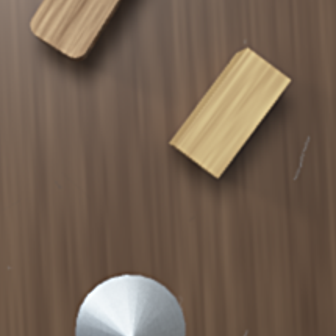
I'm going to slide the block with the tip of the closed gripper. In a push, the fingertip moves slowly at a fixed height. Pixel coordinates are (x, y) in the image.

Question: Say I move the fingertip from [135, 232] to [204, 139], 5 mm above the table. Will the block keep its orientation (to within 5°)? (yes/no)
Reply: yes
